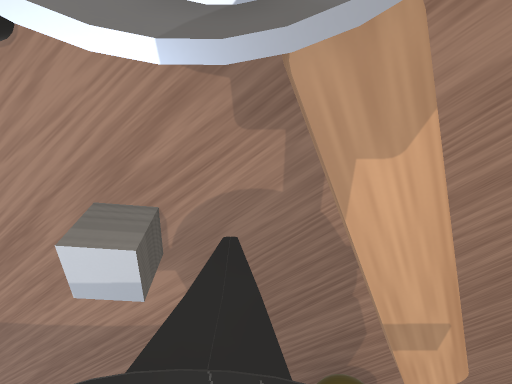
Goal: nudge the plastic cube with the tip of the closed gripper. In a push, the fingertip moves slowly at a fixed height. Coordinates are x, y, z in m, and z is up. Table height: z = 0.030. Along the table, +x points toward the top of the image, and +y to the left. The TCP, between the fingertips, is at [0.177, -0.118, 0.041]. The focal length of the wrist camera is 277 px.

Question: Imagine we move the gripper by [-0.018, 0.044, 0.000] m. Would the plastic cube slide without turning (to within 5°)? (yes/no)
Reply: no

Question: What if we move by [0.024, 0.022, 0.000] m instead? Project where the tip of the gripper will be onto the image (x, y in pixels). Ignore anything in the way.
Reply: [169, 189]
